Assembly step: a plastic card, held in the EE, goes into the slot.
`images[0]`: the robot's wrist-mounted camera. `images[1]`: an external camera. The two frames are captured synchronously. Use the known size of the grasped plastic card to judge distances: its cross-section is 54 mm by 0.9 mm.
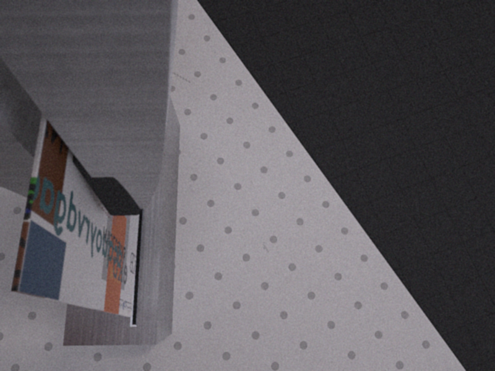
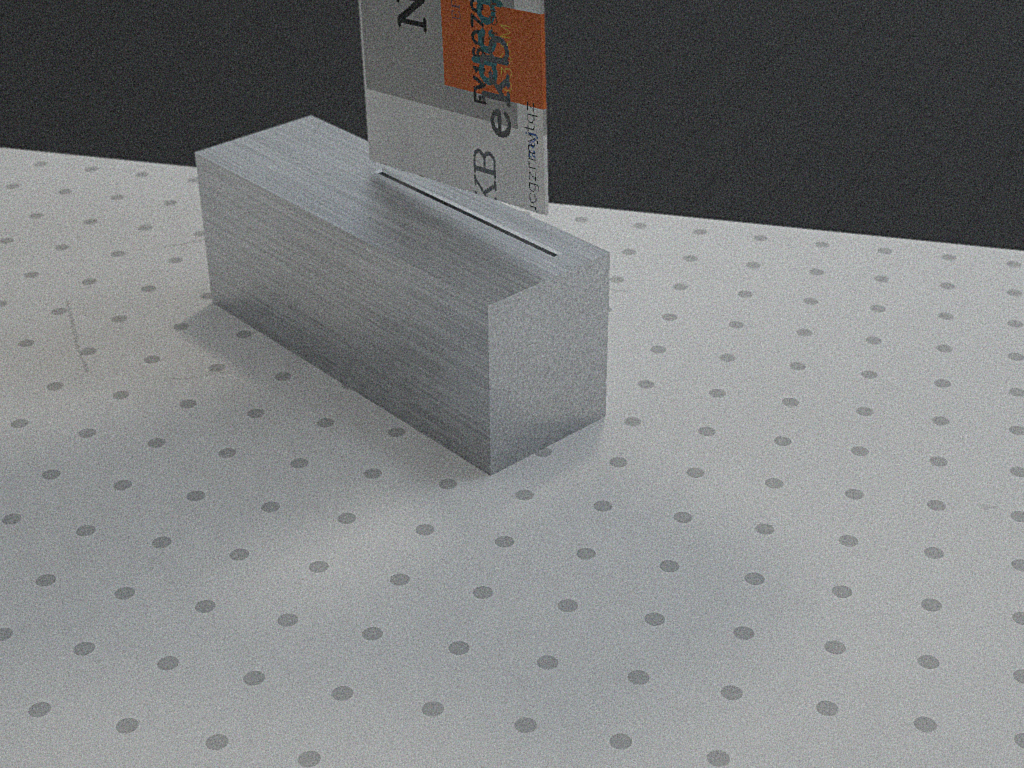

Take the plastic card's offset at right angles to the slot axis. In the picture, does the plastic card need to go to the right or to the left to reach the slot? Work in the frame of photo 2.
It needs to go to the right.
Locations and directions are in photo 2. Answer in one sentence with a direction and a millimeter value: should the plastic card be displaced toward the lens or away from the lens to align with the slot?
It should be displaced 2.1 mm toward the lens.
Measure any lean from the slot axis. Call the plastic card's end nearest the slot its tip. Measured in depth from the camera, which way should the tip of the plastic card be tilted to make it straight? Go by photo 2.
Away from the camera
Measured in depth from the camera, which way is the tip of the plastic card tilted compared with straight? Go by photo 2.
Toward the camera
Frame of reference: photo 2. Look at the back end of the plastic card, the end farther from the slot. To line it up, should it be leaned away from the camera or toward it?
Toward it
